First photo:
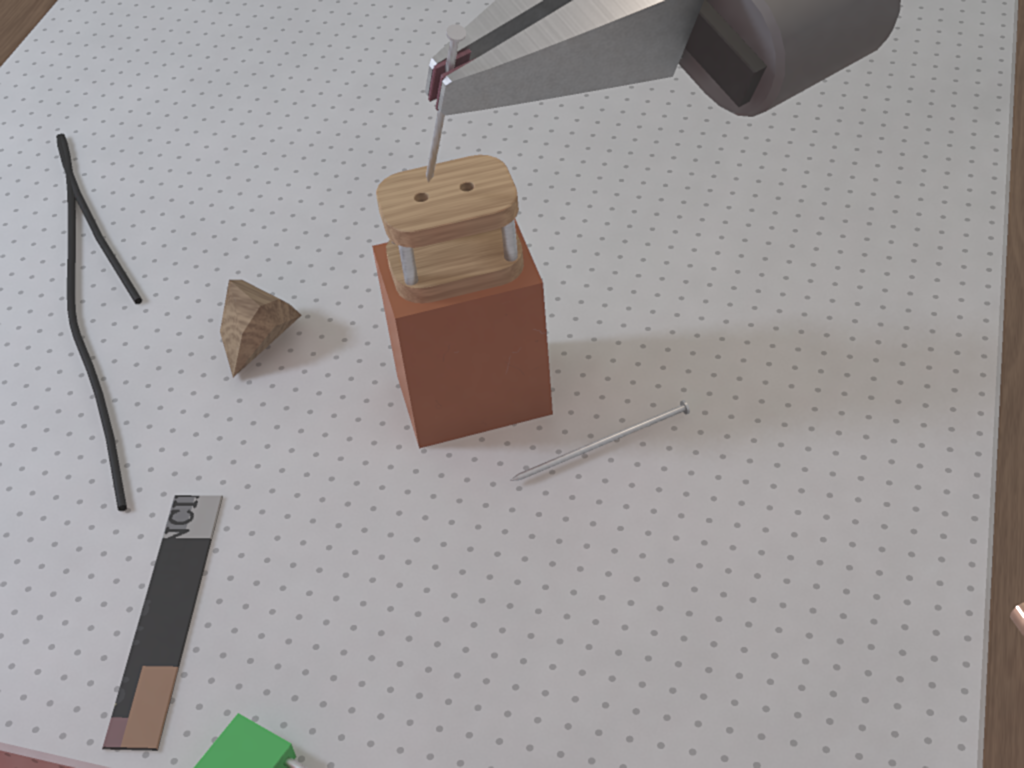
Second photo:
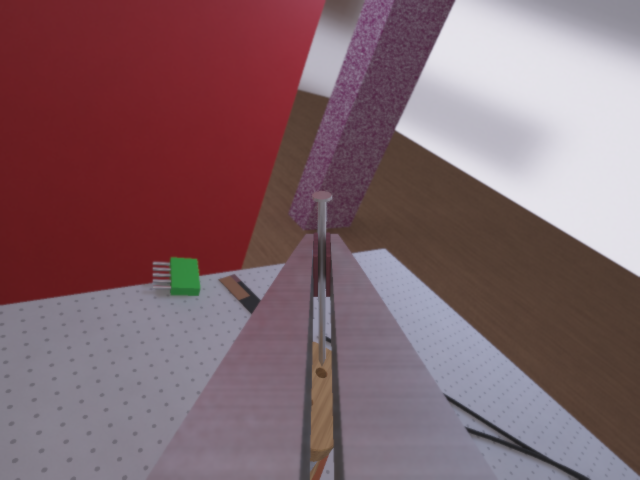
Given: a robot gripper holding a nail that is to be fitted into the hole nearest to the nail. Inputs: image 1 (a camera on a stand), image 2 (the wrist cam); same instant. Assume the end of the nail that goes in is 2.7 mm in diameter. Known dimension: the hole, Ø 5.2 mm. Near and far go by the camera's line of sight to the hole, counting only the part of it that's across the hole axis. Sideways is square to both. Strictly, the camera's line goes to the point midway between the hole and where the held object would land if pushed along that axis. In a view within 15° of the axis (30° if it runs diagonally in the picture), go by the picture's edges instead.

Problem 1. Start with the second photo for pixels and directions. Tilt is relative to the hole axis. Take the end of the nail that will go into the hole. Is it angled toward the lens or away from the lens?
Away from the lens
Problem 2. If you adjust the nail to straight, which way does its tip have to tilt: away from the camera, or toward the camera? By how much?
Toward the camera, 9 degrees
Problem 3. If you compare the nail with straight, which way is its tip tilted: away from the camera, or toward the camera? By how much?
Away from the camera, 9 degrees
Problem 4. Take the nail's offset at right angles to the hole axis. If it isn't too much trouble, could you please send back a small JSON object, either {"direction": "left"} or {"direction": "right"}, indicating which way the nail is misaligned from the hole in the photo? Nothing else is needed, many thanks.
{"direction": "left"}
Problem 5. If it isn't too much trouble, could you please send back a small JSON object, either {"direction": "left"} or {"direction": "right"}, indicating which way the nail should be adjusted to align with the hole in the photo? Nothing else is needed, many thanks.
{"direction": "right"}
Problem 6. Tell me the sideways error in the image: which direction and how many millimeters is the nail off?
Left, 1 mm
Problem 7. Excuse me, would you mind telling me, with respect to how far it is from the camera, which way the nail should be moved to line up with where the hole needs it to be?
Farther from the camera
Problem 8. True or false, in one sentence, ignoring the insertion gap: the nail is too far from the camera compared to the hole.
False, it is not too far from the camera.
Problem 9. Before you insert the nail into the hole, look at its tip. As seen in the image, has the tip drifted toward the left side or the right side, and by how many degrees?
The right side, 18 degrees
